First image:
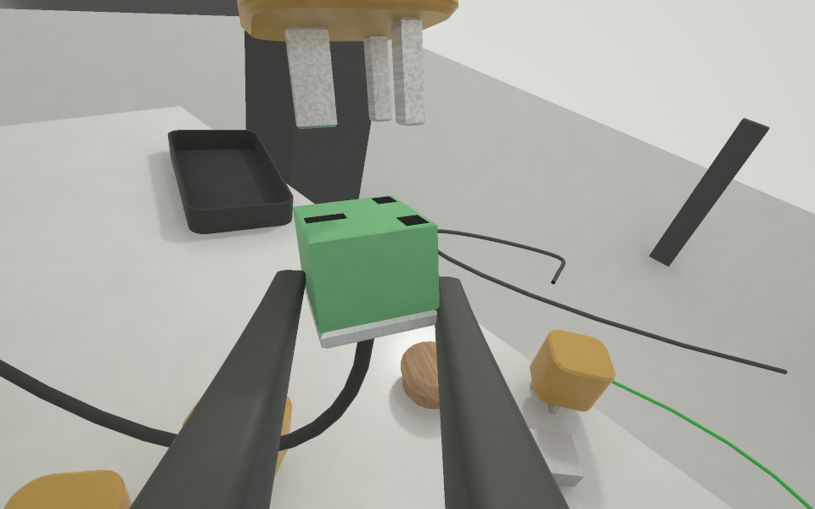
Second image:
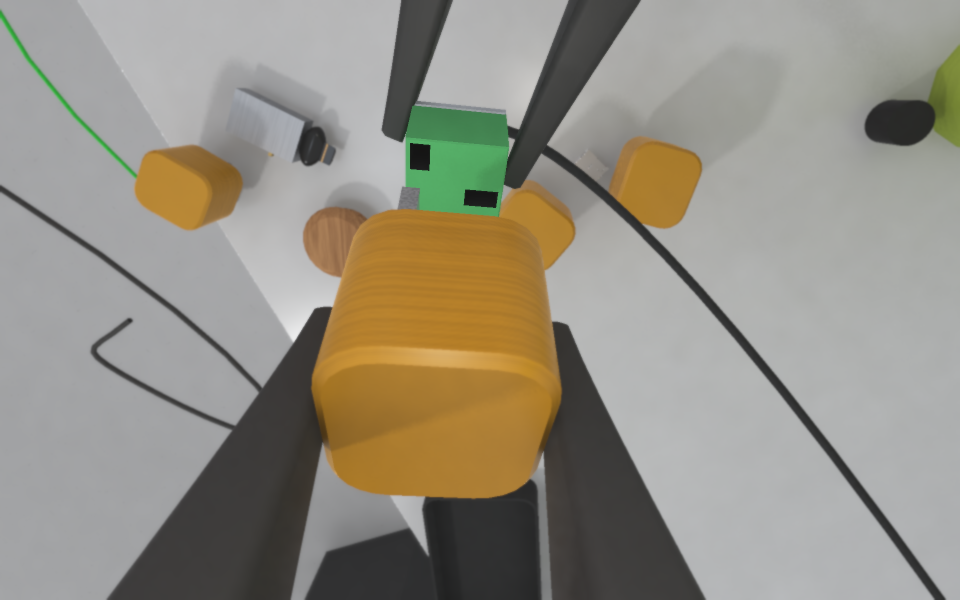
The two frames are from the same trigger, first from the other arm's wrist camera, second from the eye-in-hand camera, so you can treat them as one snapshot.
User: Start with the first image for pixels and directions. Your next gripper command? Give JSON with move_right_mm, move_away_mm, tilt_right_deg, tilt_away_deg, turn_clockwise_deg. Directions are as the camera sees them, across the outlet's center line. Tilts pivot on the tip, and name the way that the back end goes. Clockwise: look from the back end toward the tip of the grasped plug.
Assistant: {"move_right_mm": -0.4, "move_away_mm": 0.2, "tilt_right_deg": 0, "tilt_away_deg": 0, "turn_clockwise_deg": 0}
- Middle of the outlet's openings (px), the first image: (357, 214)
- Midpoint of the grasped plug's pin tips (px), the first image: (352, 125)
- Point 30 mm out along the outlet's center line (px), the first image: (345, 74)
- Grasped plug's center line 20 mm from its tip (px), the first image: (343, 22)
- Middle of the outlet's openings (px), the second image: (453, 196)
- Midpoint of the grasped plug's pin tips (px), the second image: (449, 239)
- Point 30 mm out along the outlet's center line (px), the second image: (449, 266)
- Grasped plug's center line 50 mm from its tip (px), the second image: (437, 410)
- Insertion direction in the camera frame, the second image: [-0.01, -0.69, 0.73]
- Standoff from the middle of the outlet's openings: 20 mm
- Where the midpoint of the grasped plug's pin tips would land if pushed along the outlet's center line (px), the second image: (452, 195)
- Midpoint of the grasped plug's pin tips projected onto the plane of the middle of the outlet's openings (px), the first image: (359, 214)
